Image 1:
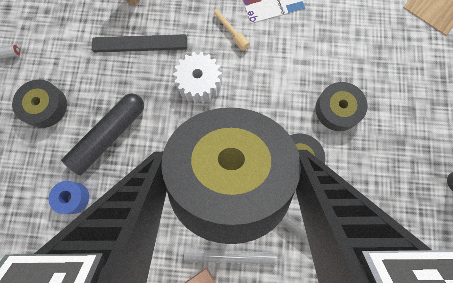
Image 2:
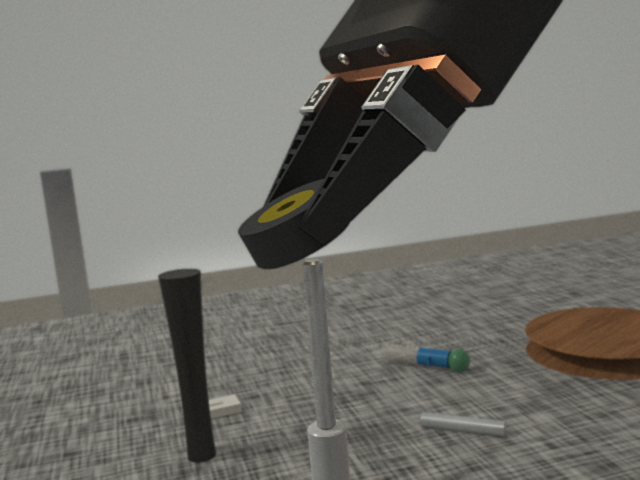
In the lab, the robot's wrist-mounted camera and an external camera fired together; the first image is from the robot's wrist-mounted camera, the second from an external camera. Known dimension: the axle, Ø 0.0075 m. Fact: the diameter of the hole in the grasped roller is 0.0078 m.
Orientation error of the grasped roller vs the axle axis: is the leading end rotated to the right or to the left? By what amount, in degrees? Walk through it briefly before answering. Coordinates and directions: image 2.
Leading end at [304, 240]
10 mm back along its center line: [292, 217]
If it were straight, that would be at [302, 214]
The difference has a component of 10.5 px to the left
At about 2.74 px/mm, that's 10.5 / 2.74 = 3.8 mm
Its rear end leans asin(3.8 / 10) = 22° that way, so its leading end points to the right
Answer: Right, 22°

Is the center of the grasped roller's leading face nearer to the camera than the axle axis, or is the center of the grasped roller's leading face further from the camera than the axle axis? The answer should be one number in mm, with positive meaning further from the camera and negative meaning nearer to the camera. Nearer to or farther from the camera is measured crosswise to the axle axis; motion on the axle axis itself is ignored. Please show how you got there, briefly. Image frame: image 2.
Leading end at [304, 240], axle at [312, 260]
Gap along the axis ≈ 7.7 mm
Pushed straight on, it lands at [306, 261]
Its miss has a component of 0.5 px nearer to the camera
Scale that way ≈ 0.59 px/mm
Offset = 0.5 / 0.59 = 0.8 mm
Answer: -0.8

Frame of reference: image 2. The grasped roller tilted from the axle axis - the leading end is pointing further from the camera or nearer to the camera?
Further
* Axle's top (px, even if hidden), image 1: [230, 192]
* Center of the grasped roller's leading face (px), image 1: [230, 184]
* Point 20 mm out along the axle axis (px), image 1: [230, 187]
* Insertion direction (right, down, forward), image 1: [0.01, 0.23, 0.97]
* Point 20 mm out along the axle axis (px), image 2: [307, 207]
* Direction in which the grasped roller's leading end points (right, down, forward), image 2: [0.45, 0.84, 0.28]
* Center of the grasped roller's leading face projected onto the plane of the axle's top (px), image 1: [230, 186]

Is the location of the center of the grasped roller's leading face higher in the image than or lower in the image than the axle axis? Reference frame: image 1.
Higher

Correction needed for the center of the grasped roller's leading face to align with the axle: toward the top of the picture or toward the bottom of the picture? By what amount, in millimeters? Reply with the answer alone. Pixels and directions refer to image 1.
Down, 2.2 mm

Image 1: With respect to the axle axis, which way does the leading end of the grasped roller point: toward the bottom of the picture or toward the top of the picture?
Down

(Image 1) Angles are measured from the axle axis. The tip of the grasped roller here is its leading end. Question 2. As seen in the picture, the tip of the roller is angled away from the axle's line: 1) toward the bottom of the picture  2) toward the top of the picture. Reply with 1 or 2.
1
